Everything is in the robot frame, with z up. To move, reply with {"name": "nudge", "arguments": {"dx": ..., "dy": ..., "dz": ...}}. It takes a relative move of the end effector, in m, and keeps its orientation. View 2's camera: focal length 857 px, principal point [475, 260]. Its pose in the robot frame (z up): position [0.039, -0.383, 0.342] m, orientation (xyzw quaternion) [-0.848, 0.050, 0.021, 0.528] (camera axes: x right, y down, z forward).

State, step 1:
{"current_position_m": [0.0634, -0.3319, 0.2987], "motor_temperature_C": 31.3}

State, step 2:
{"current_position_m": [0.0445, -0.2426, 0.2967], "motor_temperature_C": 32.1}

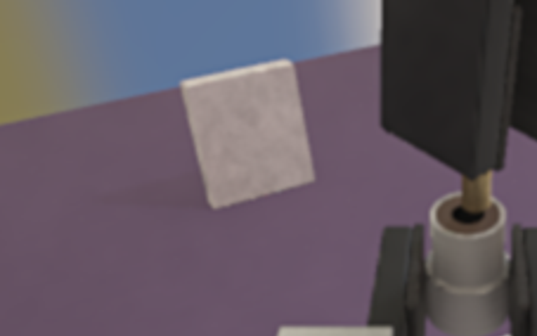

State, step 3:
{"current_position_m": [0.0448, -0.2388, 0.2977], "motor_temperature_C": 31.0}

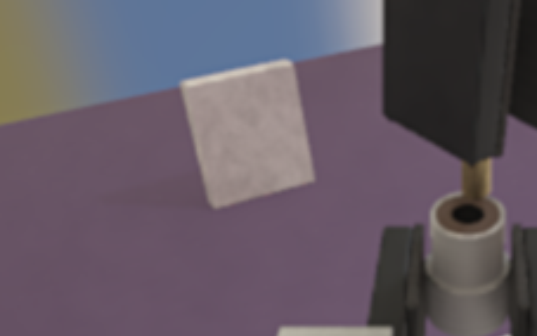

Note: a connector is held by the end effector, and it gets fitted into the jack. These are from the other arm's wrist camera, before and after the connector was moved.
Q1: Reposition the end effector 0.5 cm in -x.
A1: {"name": "nudge", "arguments": {"dx": -0.0050, "dy": 0.0000, "dz": 0.0000}}
